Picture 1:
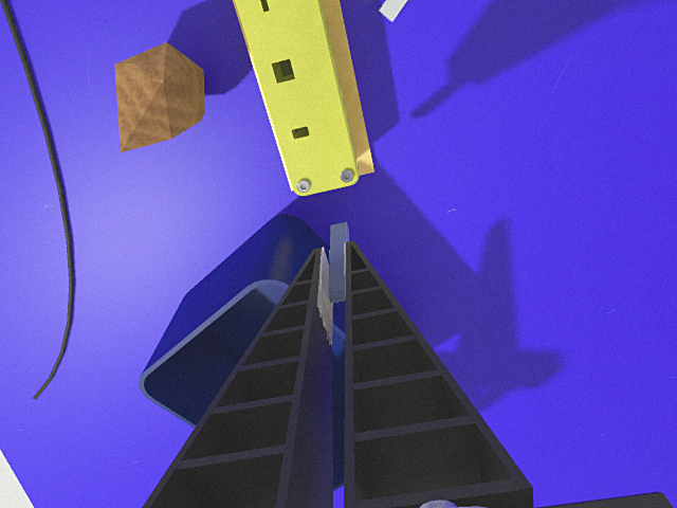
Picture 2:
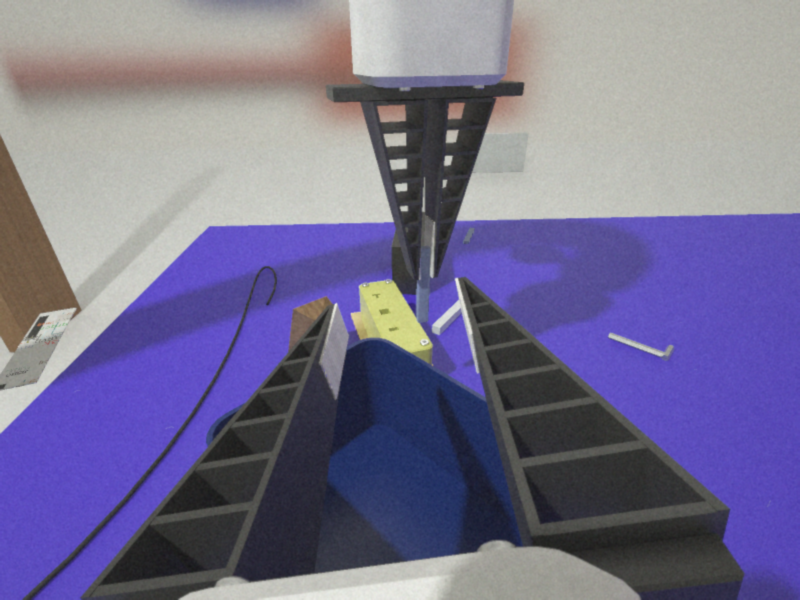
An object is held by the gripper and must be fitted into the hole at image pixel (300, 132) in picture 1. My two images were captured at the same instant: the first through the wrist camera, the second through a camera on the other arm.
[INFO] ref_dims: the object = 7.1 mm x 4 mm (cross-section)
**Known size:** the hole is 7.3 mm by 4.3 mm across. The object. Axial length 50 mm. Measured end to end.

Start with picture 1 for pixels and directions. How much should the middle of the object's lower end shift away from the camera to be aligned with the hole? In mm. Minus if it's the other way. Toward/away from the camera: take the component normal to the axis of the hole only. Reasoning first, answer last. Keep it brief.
Picture 1: tip at [339, 227], hole at [300, 132]
Picture 2: tip at [422, 321], hole at [393, 329]
Let g be the gap along the axis, d the offset away from picture 1's camera, and s the offset to the right in picture 1
s ≈ 21.1 mm
In picture 1 it looks 30.6 mm out along the axis: 0.25 g + 0.95 d - 0.21 s = 30.6
In picture 2 it looks 4.7 mm out along the axis: 0.83 g - 0.56 d - 0.06 s = 4.7
Solving: g = 27.2 mm, d = 29.7 mm
So: -29.7
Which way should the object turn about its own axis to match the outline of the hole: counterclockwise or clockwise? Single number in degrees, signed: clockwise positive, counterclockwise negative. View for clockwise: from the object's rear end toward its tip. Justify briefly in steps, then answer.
Across its tip, its midline runs from [332, 228] to [346, 225]
Matched to the hole, that would run from [332, 228] to [346, 225]
So it's rolled about 0°
So: 0
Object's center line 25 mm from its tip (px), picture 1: [339, 257]
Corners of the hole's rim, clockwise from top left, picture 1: [291, 129], [307, 125], [309, 135], [293, 139]
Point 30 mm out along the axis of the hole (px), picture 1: [294, 152]
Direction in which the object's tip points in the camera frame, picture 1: [0.00, -0.49, 0.87]
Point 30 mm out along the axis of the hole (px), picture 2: [393, 293]
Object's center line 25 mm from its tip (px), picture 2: [423, 286]
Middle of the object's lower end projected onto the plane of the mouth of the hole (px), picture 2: [421, 355]
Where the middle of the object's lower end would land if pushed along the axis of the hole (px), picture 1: [339, 202]
